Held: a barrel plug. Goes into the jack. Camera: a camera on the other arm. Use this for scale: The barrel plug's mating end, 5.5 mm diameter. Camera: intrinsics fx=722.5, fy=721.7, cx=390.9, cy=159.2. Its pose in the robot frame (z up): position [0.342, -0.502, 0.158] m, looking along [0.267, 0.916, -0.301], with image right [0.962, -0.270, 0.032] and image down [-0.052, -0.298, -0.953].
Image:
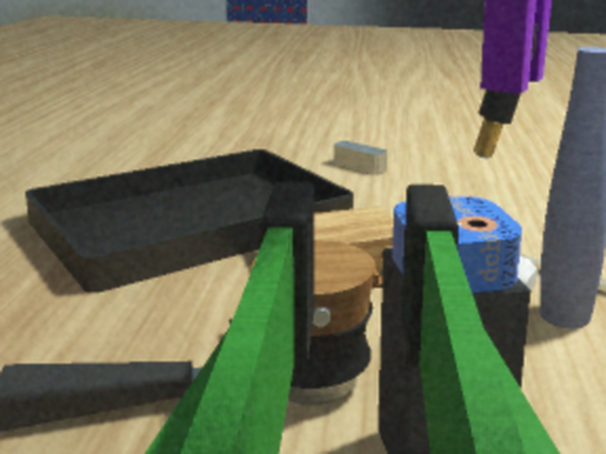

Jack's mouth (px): (477, 223)
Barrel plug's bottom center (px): (482, 155)
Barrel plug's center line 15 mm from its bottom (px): (499, 103)
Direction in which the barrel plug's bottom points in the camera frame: [-0.26, 0.92, 0.30]
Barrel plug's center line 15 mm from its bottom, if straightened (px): (486, 101)
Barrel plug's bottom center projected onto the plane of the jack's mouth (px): (477, 221)
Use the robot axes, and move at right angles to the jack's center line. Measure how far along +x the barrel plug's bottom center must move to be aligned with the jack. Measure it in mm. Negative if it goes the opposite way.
-0.5
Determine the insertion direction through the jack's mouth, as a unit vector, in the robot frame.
[0.00, 0.00, -1.00]
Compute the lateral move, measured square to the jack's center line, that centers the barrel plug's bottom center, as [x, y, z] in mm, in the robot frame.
[-0.5, -1.4, 0.0]
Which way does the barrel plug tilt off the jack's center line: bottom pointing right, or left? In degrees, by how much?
Left, 13°
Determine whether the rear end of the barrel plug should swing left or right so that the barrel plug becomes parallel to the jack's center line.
Left
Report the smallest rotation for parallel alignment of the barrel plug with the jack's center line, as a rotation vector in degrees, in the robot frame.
[-4, -13, 0]
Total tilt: 13°
